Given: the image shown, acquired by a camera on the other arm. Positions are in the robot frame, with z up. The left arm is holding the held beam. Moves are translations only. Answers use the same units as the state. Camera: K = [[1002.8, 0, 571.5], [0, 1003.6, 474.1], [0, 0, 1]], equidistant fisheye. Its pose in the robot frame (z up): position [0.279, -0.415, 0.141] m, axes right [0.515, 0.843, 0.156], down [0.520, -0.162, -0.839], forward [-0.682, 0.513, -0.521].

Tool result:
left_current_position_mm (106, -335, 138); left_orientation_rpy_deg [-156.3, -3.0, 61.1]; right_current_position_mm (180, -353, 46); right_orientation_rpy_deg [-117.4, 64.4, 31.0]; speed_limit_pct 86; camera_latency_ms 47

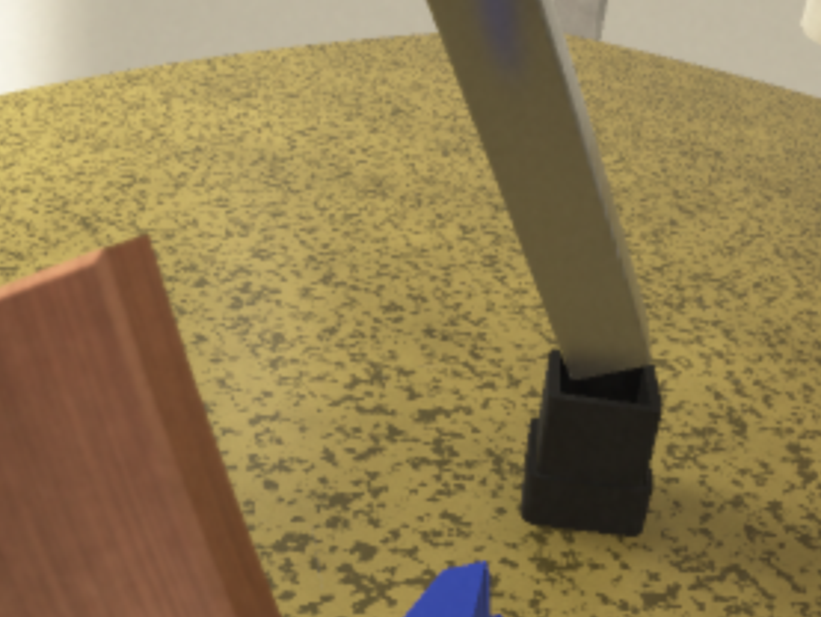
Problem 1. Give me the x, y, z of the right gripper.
(180, -353, 46)

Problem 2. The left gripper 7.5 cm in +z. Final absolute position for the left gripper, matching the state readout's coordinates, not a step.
(106, -335, 213)

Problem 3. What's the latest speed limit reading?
86%
